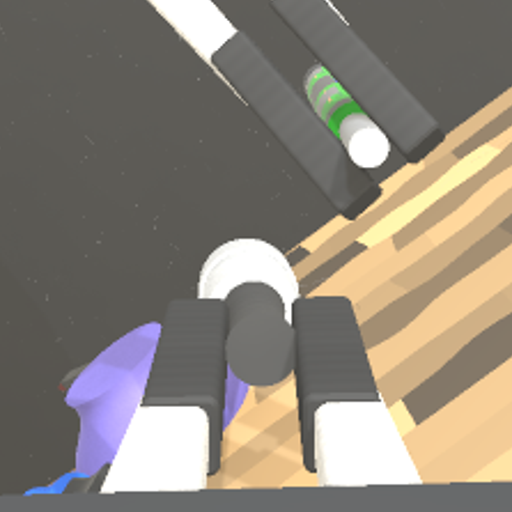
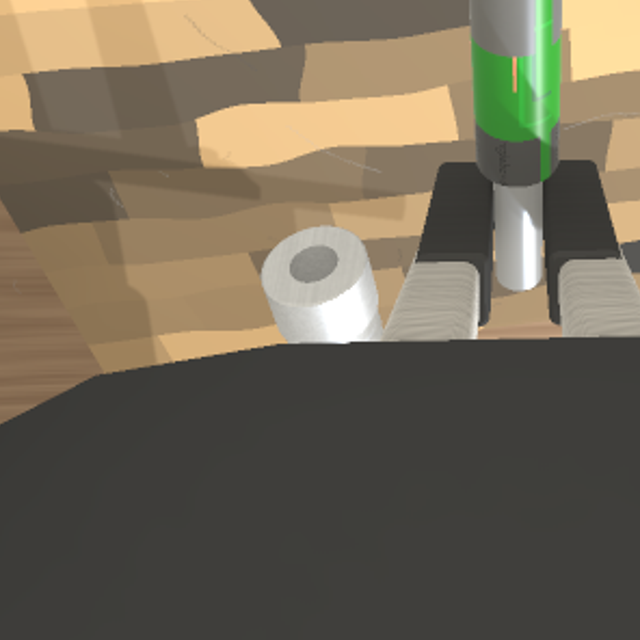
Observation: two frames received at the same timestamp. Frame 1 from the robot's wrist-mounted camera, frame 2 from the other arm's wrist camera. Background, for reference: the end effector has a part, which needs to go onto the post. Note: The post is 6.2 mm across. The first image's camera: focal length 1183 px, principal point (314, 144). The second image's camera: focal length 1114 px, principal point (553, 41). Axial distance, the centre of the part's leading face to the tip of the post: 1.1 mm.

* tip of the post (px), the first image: (368, 147)
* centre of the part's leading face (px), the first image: (246, 285)
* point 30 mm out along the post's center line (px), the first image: (391, 179)
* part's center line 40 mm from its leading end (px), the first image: (260, 340)
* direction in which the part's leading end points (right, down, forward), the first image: [-0.10, -0.05, 0.99]
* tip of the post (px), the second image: (519, 272)
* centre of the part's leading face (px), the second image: (313, 263)
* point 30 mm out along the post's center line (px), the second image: (520, 400)
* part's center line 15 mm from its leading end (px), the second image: (335, 332)
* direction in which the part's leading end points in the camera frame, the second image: [-0.08, -0.79, -0.60]
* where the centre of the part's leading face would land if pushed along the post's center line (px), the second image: (312, 258)
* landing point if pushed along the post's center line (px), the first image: (246, 283)
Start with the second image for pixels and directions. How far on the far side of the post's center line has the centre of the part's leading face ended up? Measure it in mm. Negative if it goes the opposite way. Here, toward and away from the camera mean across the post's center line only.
+7.1
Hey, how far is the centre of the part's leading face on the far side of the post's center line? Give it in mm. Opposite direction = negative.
+7.1
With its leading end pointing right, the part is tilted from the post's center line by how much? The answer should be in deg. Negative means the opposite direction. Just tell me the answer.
-5.1
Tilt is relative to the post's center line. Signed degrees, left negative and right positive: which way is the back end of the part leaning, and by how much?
+5.1°
